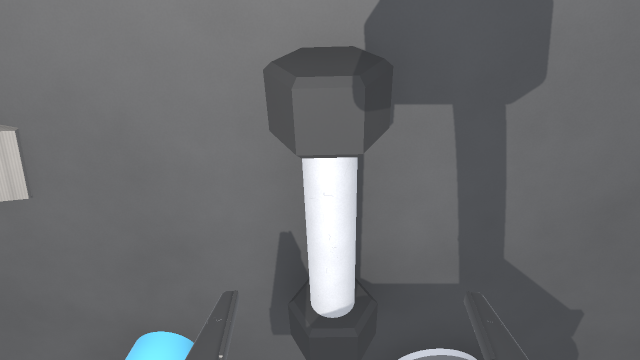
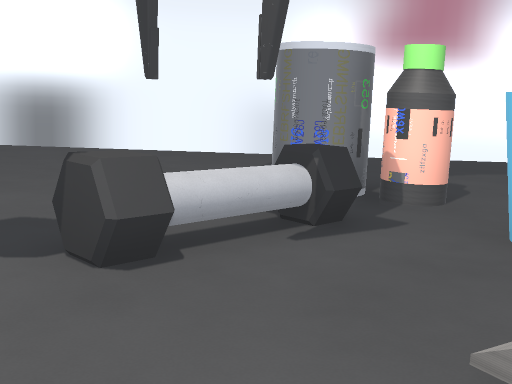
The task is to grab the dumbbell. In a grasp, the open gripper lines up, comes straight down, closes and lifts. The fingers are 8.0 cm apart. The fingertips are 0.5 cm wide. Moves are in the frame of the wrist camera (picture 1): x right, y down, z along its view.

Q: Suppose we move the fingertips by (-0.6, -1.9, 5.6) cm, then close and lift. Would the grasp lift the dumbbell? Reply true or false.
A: true

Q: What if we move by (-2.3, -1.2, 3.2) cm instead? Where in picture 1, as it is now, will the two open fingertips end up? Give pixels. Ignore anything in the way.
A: (199, 246) and (385, 247)

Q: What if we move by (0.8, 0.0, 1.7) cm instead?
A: (266, 283) and (469, 283)

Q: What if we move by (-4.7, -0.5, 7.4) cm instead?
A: (177, 246) and (327, 247)

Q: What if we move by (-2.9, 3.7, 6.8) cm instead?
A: (208, 330) and (362, 331)

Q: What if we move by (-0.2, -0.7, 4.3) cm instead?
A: (251, 254) and (426, 254)

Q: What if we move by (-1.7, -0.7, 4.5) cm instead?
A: (221, 253) and (394, 253)
